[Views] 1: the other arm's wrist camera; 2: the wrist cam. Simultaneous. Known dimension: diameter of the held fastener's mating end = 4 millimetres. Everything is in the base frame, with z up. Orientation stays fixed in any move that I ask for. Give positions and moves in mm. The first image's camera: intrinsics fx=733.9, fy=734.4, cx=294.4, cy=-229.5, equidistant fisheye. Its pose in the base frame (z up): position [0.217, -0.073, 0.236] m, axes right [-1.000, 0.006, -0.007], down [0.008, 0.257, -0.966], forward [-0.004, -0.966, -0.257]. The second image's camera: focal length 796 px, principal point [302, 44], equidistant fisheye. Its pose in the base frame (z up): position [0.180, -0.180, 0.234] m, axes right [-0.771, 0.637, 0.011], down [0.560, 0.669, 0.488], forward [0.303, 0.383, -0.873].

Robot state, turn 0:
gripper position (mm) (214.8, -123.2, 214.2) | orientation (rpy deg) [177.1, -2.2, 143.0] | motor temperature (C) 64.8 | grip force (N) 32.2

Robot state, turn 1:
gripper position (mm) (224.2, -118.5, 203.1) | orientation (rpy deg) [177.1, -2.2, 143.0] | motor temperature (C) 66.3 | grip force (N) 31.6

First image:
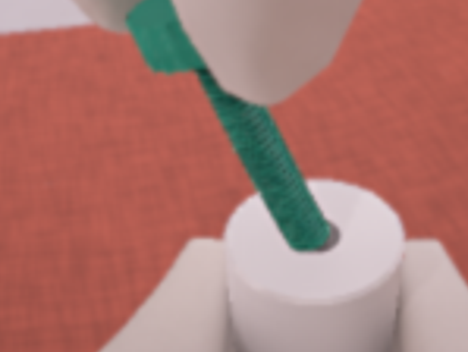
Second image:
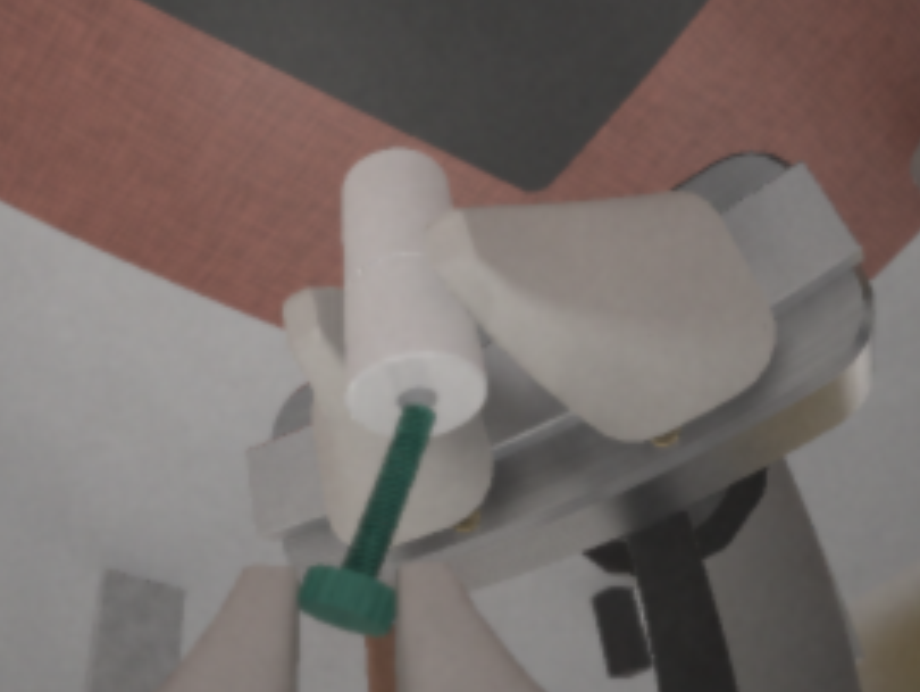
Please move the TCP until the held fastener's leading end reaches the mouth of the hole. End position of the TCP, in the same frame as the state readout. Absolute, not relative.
(223.8, -119.5, 202.2)

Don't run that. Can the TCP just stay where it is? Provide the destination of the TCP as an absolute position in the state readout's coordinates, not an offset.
(224.2, -118.5, 203.1)
